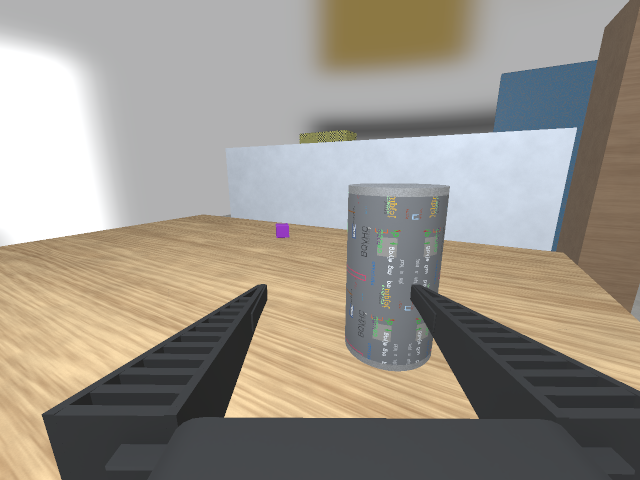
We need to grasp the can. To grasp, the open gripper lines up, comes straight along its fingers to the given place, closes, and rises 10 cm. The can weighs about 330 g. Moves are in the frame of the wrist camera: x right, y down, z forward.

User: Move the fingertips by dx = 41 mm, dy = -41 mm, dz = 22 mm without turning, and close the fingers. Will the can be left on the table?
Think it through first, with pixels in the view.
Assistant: Open fingertips: (334, 225) and (460, 225)
Their height above the table: 95 mm
Way in: clear.
The fingers overlap it by 26 mm from their tips.
Width at the pads: 63 mm
Once gripped, the pads press on it about 15° from head-on.
Weight: about 330 g
Center of mass: (391, 269)
The pads can hold that.
Answer: No.

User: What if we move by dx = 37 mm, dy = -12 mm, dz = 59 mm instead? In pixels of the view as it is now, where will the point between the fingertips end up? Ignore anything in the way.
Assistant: (378, 263)

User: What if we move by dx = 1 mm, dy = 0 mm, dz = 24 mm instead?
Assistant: (337, 285)

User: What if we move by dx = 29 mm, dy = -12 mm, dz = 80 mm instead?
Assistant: (365, 261)

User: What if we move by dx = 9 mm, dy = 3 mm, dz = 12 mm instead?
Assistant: (352, 292)
